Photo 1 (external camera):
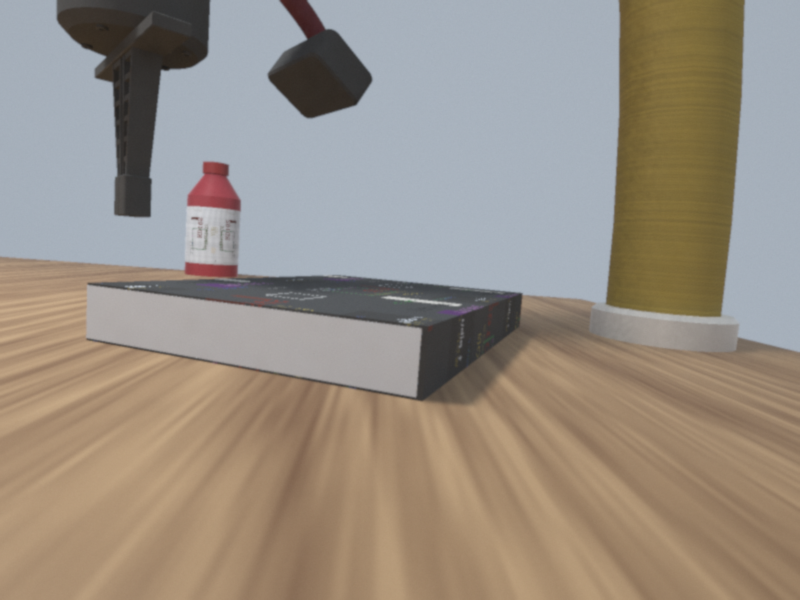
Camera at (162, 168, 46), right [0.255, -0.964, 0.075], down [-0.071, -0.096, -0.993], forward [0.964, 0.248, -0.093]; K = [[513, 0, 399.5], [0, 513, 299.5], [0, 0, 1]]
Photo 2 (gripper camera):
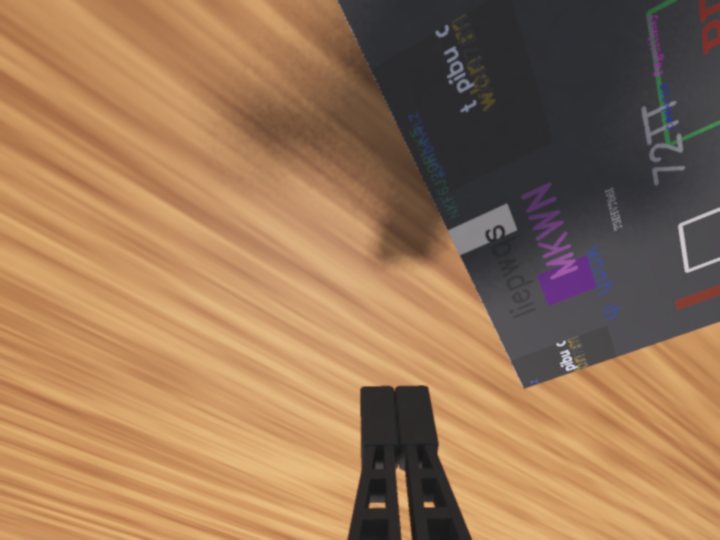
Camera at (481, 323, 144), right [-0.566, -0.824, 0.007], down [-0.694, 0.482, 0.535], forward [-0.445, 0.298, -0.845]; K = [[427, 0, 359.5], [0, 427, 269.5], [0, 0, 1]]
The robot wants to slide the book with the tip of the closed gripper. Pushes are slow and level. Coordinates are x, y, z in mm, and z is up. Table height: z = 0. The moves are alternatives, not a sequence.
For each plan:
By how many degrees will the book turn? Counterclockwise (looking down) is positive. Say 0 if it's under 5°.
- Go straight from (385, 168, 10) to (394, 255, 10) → -24
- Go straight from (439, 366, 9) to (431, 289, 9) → 0
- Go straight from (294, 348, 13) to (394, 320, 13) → -15
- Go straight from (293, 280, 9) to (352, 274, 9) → 0
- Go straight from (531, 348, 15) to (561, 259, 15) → -24
